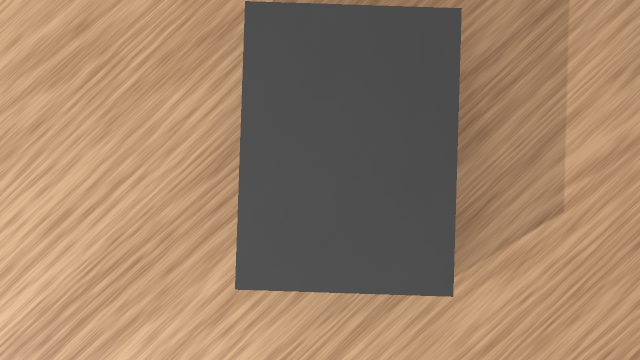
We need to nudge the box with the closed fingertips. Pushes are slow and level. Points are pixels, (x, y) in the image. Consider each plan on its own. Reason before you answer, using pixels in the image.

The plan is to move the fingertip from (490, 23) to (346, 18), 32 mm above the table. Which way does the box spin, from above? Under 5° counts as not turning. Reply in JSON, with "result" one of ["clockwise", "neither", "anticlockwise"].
Center of mass: (347, 151)
Looking along the push, its line passes 77 mm right of the center of mass.
Pushing on the right turns it counterclockwise.
Answer: {"result": "anticlockwise"}

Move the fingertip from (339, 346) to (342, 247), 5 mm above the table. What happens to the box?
Center of mass: (347, 151)
The line of the push goes through the center of mass.
That leaves almost no lever to turn it.
Answer: It slides along with almost no turn.
